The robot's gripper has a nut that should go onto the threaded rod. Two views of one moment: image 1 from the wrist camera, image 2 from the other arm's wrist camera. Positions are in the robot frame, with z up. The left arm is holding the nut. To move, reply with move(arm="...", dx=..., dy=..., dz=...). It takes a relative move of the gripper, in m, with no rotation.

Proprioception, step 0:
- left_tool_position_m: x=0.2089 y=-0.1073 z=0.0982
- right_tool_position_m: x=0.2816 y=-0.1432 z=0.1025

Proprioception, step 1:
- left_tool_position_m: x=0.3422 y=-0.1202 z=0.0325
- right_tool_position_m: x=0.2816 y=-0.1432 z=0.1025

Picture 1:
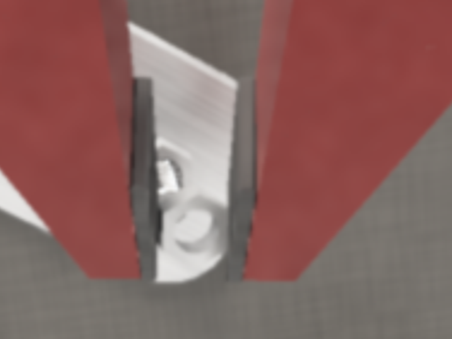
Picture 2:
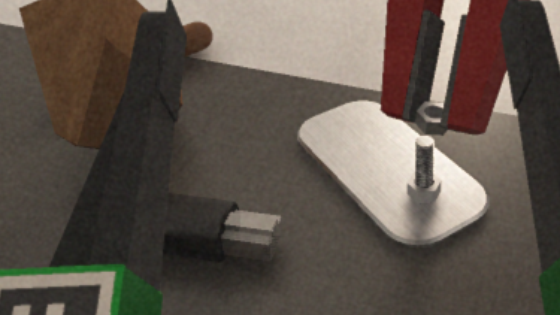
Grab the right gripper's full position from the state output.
x=0.2816 y=-0.1432 z=0.1025
